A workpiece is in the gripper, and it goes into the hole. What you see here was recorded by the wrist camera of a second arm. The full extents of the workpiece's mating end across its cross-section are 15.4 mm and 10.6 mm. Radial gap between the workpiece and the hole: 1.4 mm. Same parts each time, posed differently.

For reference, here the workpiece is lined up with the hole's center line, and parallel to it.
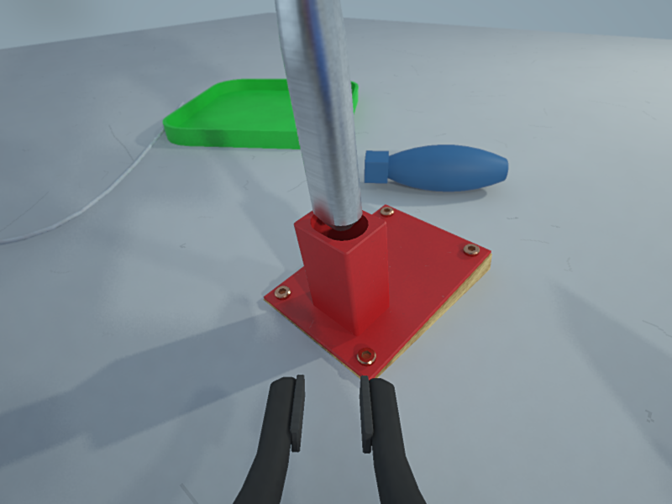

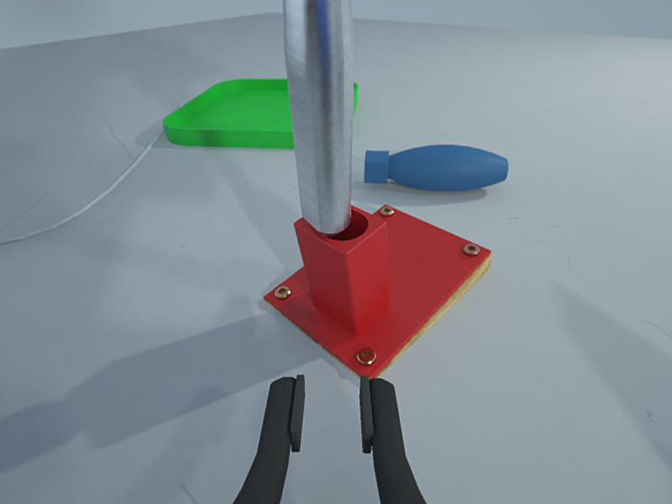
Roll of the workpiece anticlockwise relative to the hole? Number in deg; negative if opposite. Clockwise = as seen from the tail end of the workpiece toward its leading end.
-7
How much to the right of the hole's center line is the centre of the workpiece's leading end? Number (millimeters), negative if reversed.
-3.8
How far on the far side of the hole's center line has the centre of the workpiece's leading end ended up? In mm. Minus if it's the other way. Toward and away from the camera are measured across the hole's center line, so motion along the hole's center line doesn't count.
-1.6
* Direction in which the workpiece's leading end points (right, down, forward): [0.01, 0.66, 0.75]

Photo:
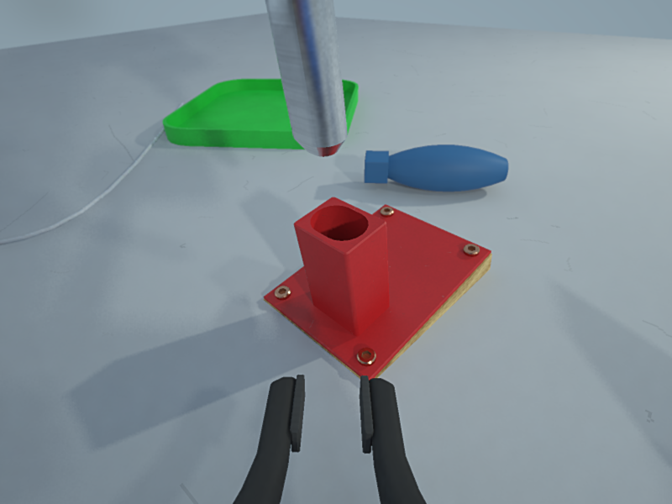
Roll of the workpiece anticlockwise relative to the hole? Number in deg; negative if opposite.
0
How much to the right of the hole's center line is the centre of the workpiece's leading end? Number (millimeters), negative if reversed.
-1.5
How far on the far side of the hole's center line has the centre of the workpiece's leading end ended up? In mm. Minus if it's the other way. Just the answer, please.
+4.7
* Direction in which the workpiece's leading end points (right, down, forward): [0.12, 0.73, 0.67]

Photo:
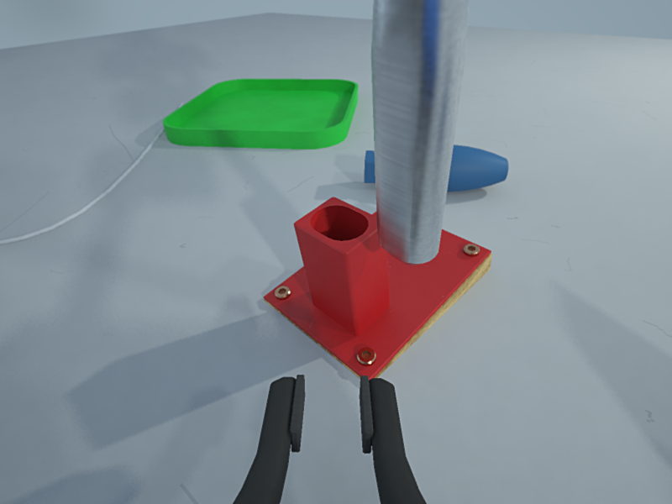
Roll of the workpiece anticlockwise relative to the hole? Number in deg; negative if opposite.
0
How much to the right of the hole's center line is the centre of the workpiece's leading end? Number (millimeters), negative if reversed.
+17.4
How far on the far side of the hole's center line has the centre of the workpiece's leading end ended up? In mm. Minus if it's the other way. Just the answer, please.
-17.2
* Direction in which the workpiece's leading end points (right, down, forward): [0.11, 0.66, 0.74]

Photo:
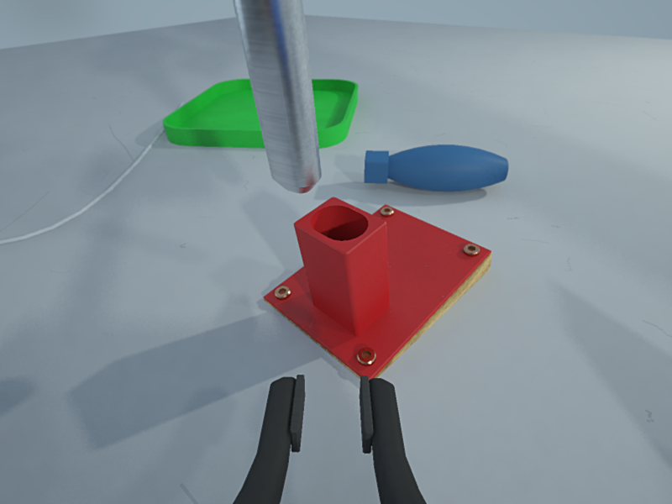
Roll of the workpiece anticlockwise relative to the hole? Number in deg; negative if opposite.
+16
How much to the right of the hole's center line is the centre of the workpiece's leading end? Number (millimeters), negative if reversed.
-9.8
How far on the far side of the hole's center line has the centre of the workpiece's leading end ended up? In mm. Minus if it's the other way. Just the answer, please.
+11.4
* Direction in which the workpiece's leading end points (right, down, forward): [0.07, 0.70, 0.71]

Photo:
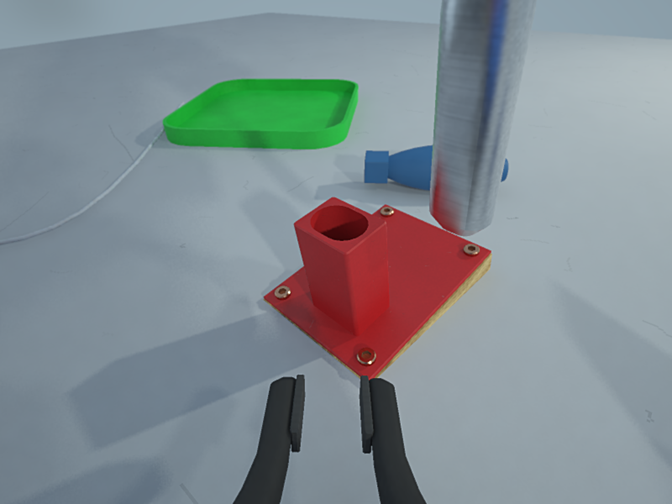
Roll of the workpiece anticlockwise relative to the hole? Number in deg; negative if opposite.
+2
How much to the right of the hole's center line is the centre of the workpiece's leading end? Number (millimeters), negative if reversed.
+31.6
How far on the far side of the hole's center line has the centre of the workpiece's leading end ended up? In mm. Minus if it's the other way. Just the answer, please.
-9.3
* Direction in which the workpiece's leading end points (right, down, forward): [0.12, 0.73, 0.67]

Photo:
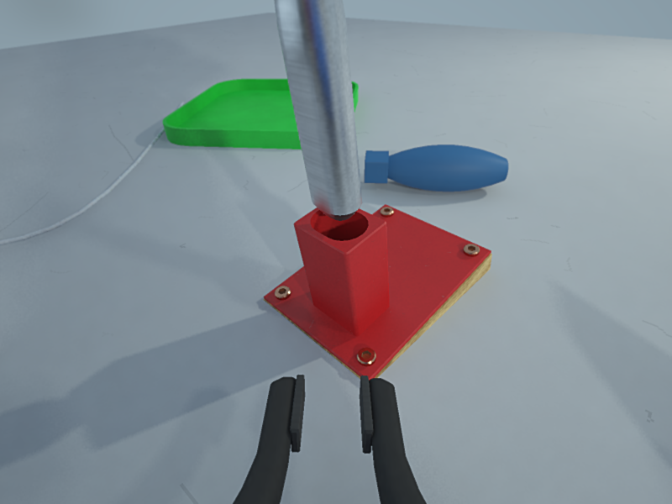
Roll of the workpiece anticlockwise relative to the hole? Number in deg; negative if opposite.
0
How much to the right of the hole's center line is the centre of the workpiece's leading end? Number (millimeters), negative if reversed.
+0.2
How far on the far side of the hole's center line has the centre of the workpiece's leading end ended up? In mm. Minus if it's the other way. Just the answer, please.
+0.2
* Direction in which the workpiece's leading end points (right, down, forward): [0.12, 0.73, 0.67]

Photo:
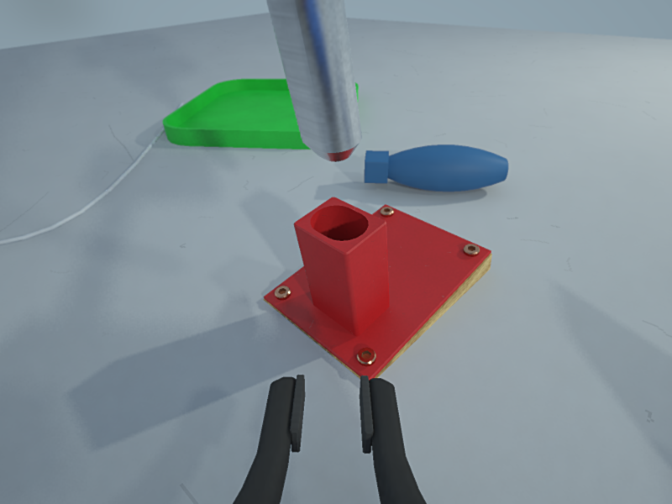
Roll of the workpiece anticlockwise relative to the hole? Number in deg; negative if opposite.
-3
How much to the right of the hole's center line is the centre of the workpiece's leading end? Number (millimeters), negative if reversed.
+1.3
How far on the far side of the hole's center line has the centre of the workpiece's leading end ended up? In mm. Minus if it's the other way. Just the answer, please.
-5.3
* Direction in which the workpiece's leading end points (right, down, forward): [0.17, 0.69, 0.70]
